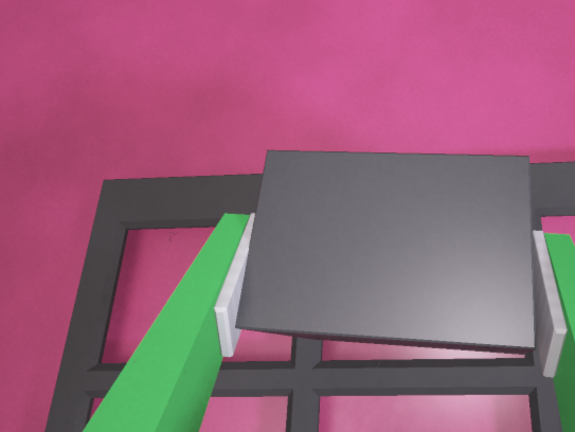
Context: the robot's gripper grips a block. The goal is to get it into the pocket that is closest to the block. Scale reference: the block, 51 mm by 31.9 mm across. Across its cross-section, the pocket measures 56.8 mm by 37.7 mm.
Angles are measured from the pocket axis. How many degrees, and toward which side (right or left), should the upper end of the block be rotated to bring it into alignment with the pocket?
2° to the right

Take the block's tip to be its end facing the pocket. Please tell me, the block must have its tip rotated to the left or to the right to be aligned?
To the left.

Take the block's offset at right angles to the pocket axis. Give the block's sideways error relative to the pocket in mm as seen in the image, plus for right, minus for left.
+1.5 mm

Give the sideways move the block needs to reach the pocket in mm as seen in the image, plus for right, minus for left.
-1.5 mm

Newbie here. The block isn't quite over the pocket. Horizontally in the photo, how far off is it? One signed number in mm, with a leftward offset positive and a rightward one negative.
-1.5 mm

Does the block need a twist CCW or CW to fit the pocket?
It needs a 4° twist CCW.

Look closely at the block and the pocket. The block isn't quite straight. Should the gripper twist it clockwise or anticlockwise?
anticlockwise
